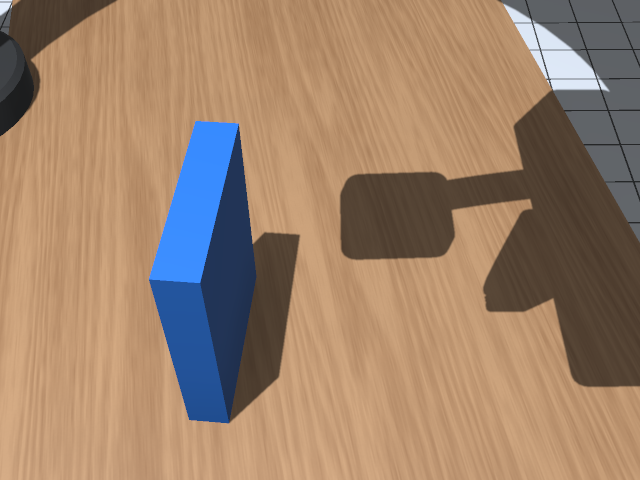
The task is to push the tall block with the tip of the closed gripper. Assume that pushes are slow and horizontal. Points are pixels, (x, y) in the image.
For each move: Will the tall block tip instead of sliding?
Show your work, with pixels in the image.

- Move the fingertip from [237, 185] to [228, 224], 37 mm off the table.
Center of mass: [212, 277]
The push is 37 mm up, and the edge of the base is 35 mm past the center of mass.
Tipping takes table friction over about 0.9, and most tables have less.
Answer: No.
